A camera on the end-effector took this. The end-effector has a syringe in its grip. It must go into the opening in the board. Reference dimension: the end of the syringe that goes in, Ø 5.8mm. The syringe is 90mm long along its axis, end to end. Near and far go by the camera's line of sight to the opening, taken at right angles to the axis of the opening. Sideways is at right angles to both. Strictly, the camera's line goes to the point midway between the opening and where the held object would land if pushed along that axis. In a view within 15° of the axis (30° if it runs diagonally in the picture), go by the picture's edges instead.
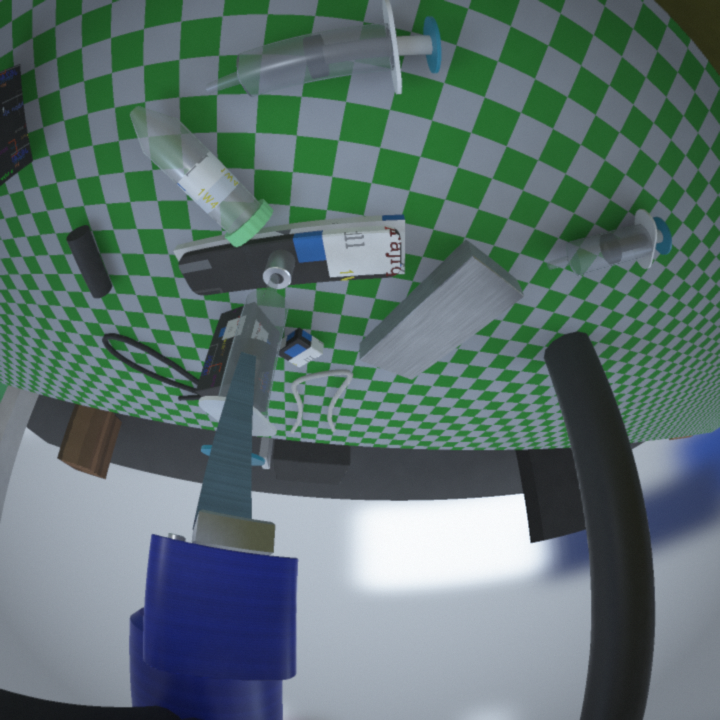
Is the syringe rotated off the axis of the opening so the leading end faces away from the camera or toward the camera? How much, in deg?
Toward, 7°
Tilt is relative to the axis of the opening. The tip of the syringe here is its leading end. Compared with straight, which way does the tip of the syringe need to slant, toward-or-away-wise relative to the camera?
Away from the camera
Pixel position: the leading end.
[275, 277]
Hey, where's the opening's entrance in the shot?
[276, 278]
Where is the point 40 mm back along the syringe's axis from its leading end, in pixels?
[256, 344]
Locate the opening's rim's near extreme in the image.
[278, 273]
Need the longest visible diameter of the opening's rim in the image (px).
14 px
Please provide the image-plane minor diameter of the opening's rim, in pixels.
11 px
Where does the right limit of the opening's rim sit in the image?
[283, 280]
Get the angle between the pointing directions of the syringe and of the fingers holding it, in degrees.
7°
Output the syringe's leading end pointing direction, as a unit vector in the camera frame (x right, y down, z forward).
[0.06, -0.87, 0.49]
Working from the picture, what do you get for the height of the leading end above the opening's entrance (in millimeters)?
0 mm
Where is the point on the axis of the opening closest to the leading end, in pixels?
[276, 279]
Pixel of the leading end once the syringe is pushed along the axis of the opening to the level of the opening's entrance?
[275, 276]
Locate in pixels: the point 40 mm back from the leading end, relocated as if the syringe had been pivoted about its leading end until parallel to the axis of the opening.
[258, 338]
